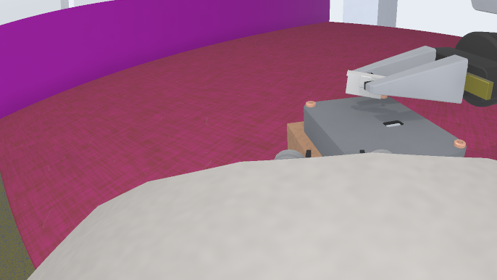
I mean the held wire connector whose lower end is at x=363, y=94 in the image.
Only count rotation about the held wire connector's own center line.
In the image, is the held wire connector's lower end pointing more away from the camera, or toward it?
Away
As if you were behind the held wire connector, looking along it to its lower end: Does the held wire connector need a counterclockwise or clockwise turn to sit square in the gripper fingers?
Counterclockwise
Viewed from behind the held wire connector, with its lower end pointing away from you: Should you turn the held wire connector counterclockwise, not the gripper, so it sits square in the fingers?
Yes
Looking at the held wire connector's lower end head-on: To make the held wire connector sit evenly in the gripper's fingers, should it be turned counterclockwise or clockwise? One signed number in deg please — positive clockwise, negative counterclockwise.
32
